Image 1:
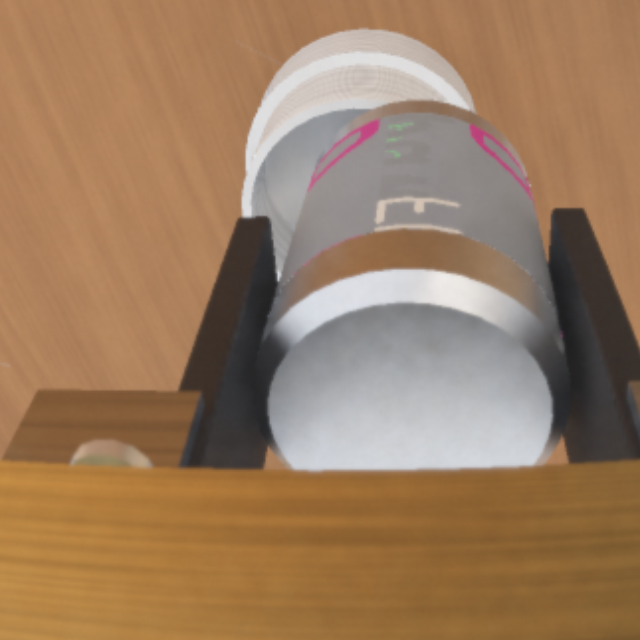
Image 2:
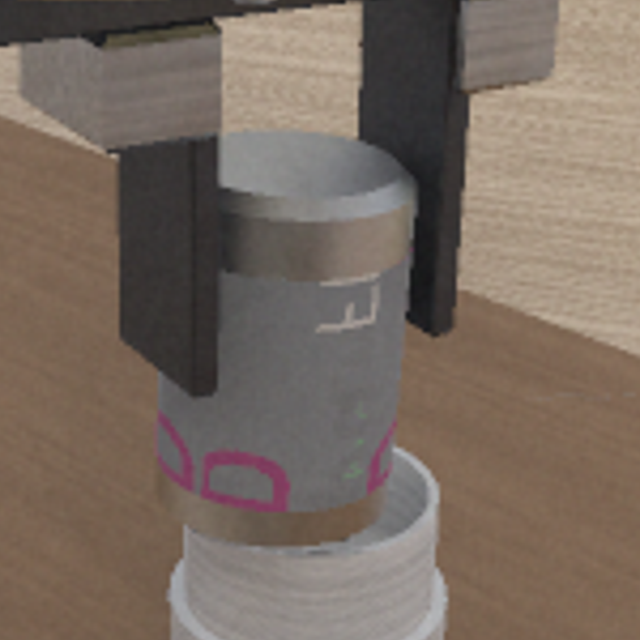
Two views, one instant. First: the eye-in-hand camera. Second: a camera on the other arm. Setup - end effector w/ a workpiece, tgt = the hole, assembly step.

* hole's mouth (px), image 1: (361, 213)
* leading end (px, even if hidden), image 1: (419, 198)
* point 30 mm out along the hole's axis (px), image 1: (350, 335)
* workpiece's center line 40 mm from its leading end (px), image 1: (411, 379)
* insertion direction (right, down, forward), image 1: [0.06, -0.51, 0.86]
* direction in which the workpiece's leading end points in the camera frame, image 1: [0.10, -0.51, 0.86]
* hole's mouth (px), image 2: (311, 488)
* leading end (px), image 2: (271, 500)
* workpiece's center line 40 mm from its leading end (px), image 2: (289, 211)
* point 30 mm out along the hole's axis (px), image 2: (318, 284)
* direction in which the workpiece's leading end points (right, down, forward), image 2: [-0.06, 0.92, 0.38]
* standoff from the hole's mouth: 2.2 mm
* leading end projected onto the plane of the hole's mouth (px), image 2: (271, 515)
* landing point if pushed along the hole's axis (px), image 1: (419, 191)
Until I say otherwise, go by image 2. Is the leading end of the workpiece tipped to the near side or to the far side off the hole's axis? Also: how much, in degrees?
near side, 1°
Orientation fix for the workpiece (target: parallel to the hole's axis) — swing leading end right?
yes
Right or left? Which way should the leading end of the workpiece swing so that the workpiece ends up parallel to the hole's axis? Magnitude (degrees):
right, 2°
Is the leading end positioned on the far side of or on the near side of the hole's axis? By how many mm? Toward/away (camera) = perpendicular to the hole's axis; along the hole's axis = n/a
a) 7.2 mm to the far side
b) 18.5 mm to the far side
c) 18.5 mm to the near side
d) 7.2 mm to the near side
d
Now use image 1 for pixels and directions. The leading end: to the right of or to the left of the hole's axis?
right
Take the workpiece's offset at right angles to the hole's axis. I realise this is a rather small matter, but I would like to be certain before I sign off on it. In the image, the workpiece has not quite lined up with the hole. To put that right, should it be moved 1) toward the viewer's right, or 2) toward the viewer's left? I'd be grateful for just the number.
2
